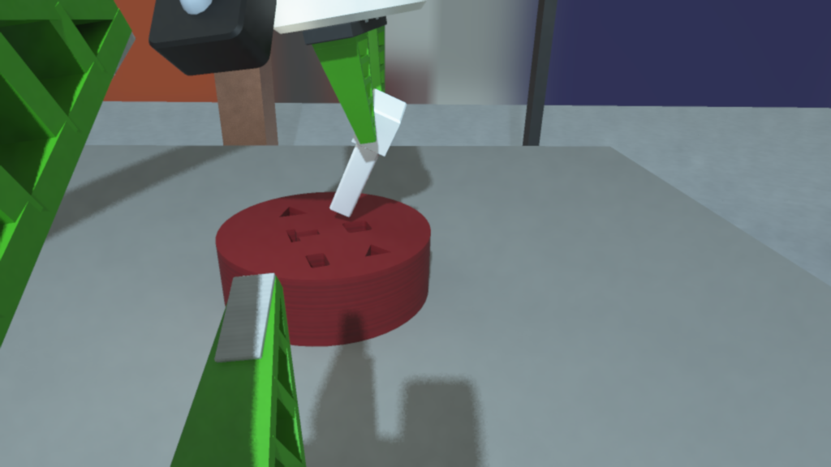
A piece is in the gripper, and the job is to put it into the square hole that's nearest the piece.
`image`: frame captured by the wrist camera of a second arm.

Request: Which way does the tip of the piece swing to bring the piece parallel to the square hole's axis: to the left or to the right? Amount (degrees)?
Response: right, 18.3°

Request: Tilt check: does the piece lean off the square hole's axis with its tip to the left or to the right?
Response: left

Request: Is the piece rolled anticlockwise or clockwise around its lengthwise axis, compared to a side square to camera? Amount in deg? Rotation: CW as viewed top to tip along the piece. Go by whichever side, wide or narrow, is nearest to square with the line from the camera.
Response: anticlockwise, 1.5°

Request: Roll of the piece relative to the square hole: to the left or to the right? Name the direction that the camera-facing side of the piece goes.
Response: left

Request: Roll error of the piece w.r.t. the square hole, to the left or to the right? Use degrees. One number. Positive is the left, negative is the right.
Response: 27.8

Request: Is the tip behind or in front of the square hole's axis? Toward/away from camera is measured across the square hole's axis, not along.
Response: behind

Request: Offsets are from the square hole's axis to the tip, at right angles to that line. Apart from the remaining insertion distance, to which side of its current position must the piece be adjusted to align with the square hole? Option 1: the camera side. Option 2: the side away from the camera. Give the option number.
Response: 1

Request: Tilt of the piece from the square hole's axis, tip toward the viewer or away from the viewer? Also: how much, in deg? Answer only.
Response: away, 25.7°

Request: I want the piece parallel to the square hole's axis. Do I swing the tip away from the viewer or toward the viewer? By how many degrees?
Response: toward, 25.7°

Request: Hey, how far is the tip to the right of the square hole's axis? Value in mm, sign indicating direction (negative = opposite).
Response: -9

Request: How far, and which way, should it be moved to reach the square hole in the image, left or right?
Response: 9 mm right
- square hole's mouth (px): (357, 226)
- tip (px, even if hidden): (342, 206)
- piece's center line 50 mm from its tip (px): (366, 152)
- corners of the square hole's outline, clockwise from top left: (341, 223), (365, 220), (373, 229), (348, 233)
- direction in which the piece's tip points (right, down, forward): [-0.38, 0.62, 0.69]
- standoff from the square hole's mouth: 11 mm
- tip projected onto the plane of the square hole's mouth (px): (342, 222)
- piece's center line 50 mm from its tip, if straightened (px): (339, 131)
